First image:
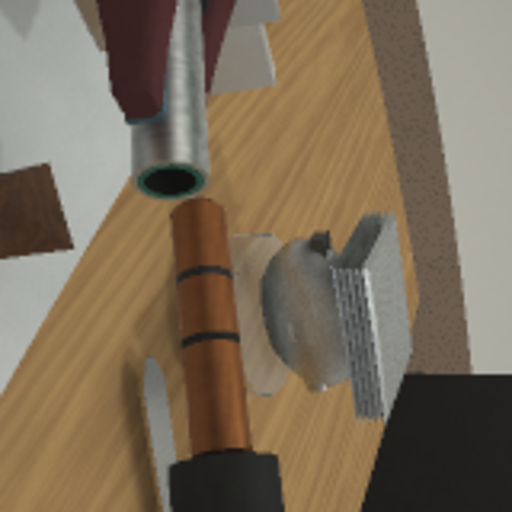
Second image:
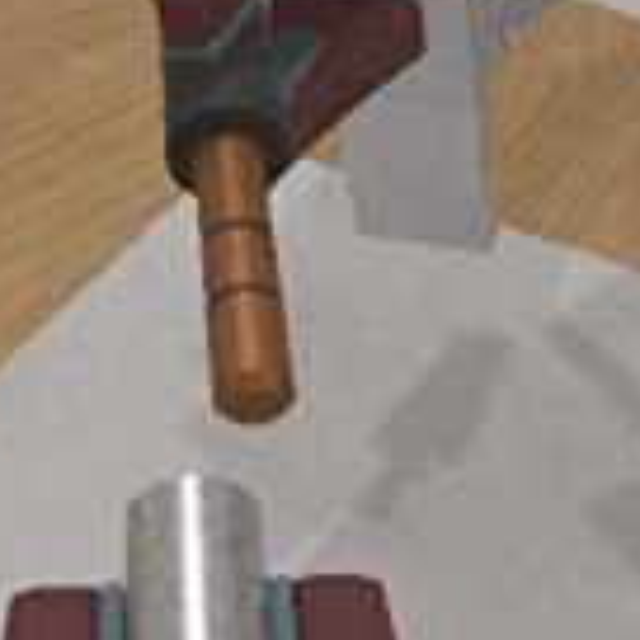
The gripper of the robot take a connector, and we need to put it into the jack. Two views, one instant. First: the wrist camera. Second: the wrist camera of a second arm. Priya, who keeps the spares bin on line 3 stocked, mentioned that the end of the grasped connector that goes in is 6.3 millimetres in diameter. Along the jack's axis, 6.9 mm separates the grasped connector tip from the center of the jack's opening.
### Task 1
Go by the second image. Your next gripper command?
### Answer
Swing the connector's back end 3 deg away from the camera, pivoting on its tip. Shift the connector 5 mm left and 4 mm away from the camera. Then guide it straight in.
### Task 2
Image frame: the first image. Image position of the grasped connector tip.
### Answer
(196, 206)
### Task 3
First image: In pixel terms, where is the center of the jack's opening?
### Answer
(170, 181)
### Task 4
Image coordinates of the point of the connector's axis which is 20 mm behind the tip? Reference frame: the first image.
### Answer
(213, 371)
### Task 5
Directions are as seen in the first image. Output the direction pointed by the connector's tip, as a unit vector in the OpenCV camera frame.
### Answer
[-0.09, -0.92, 0.39]
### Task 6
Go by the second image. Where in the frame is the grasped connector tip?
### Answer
(255, 407)
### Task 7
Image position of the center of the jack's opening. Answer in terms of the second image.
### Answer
(193, 519)
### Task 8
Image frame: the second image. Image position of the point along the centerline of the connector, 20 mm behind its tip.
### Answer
(235, 227)
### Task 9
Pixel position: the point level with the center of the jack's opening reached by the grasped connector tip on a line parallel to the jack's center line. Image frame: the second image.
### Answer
(262, 479)
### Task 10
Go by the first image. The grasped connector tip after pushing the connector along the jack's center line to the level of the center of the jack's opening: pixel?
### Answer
(194, 156)
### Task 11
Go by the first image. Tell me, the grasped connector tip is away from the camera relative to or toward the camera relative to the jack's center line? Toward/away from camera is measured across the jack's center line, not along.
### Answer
toward
